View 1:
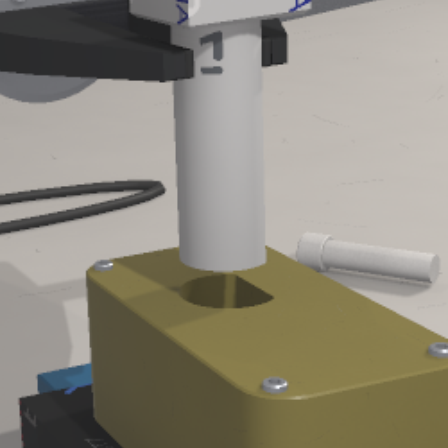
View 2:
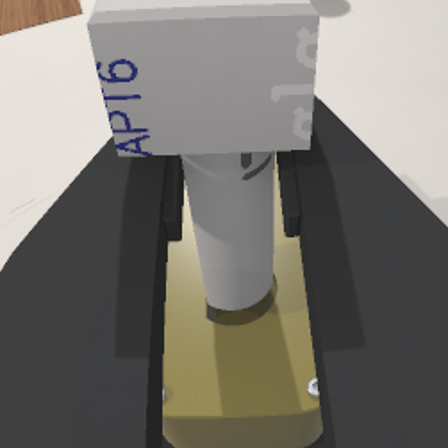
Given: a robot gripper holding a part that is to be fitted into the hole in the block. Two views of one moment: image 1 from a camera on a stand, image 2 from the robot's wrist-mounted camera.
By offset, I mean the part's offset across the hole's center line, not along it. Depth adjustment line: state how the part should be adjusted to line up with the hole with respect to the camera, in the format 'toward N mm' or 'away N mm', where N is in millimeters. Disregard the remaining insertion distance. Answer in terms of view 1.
toward 0.8 mm
